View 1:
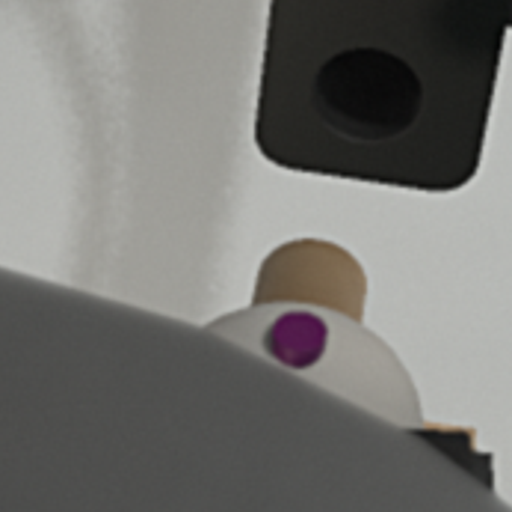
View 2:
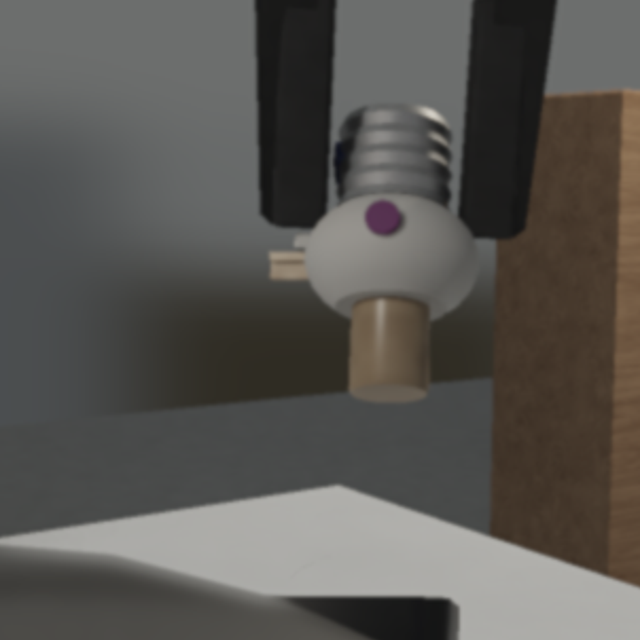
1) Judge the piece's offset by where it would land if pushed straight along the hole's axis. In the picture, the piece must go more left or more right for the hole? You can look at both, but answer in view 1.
More right

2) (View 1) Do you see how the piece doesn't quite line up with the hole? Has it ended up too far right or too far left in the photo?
It's ended up too far left.

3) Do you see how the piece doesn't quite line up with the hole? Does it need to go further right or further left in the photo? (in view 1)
It needs to go further right.

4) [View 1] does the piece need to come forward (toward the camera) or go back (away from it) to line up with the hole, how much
forward, 2.8 mm

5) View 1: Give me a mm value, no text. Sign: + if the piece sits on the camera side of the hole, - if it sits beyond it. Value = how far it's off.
-2.8
